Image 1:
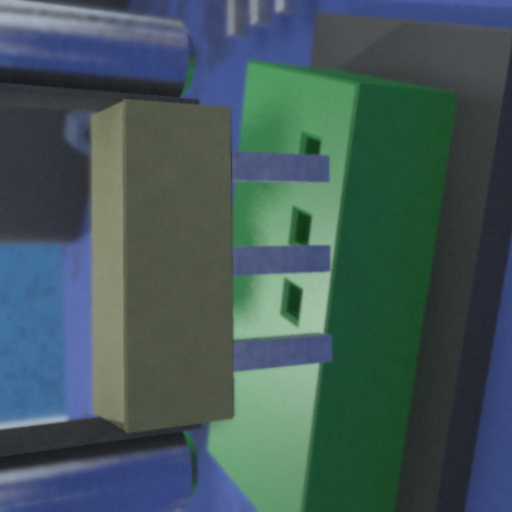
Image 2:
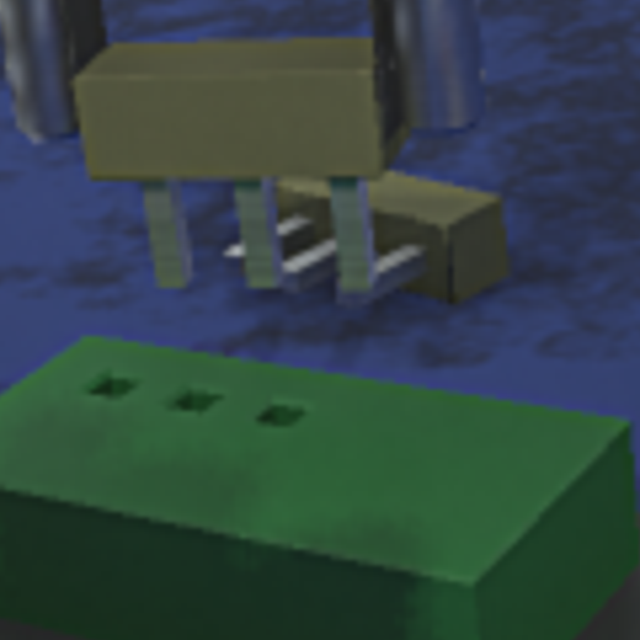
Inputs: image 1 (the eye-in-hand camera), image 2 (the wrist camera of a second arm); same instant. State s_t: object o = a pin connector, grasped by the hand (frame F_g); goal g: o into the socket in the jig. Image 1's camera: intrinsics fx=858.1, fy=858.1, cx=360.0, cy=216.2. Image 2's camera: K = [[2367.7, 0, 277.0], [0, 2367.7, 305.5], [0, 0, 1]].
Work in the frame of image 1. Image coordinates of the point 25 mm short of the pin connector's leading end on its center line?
x=143, y=263
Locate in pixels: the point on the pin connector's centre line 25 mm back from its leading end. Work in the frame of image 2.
x=240, y=91
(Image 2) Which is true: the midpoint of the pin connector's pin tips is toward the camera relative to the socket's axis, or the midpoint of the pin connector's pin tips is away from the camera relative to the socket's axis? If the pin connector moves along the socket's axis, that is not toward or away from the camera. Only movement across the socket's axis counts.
Away
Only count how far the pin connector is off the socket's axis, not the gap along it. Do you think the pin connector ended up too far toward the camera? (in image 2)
No
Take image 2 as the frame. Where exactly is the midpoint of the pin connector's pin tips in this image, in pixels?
x=266, y=282
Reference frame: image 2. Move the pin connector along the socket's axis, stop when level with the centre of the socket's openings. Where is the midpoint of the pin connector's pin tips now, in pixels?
x=273, y=331
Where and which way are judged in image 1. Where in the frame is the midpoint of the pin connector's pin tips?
x=323, y=258
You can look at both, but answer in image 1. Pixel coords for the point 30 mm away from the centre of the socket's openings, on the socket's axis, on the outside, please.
x=110, y=231
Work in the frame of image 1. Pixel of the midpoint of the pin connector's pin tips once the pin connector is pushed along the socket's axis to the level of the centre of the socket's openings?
x=364, y=257
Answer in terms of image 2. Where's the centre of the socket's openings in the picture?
x=194, y=397
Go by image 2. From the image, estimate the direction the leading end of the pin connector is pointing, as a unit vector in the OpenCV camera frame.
[0.12, 0.91, 0.40]
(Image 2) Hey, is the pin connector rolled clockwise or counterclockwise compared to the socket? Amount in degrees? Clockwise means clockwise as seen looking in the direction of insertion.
Counterclockwise, 15°
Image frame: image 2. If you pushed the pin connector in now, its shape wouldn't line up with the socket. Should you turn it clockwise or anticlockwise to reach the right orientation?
Turn it clockwise.
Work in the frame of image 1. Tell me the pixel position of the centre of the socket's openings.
x=299, y=229
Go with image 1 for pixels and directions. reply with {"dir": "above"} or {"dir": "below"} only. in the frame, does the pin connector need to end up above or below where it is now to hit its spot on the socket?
{"dir": "above"}
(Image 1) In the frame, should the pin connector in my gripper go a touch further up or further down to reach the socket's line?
up
